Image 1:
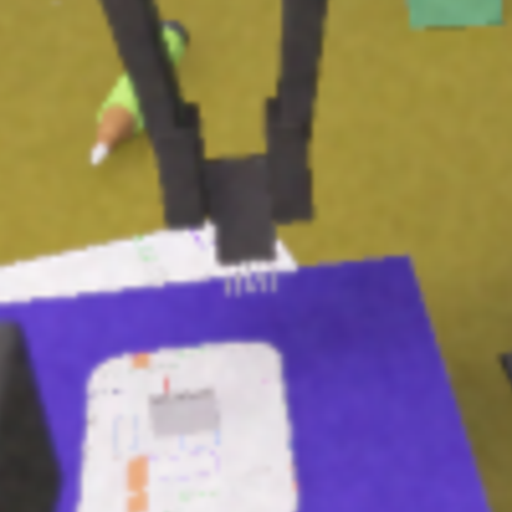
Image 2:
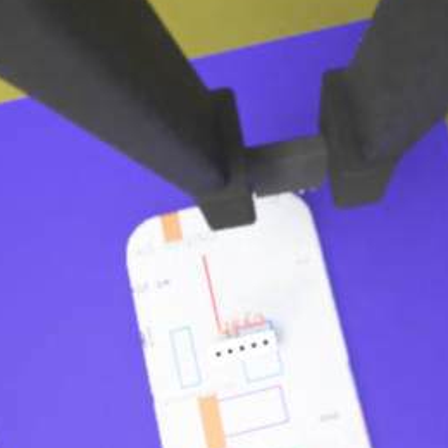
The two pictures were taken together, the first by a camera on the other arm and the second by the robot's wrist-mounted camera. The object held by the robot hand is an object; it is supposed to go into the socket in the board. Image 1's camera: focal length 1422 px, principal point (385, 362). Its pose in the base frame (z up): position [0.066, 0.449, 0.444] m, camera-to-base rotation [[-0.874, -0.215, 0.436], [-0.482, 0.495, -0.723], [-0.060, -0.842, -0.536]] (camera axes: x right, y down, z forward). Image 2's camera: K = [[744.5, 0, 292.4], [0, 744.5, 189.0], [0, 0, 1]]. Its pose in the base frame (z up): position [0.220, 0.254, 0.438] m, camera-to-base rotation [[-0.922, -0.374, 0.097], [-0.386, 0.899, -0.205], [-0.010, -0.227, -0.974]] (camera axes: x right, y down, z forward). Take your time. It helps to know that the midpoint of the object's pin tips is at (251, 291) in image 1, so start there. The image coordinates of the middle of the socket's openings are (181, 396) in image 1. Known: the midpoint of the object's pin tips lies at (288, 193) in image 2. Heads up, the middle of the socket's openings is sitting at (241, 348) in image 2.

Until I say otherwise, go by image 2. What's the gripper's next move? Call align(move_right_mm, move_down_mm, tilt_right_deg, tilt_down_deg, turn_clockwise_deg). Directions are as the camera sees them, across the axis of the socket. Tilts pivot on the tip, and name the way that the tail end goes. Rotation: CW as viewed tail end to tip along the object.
align(-9.9, 31.6, 0, 0, -3)
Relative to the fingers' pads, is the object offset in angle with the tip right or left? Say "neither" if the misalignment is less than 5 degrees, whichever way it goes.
neither
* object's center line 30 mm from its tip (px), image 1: (236, 170)
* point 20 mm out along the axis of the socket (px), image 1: (168, 314)
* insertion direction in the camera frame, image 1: [0.06, 0.84, 0.54]
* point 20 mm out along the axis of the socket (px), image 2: (233, 346)
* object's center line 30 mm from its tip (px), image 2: (287, 153)
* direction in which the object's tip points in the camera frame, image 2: [0.00, 0.23, 0.97]
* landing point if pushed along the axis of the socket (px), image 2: (289, 200)
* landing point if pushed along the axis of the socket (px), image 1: (254, 319)
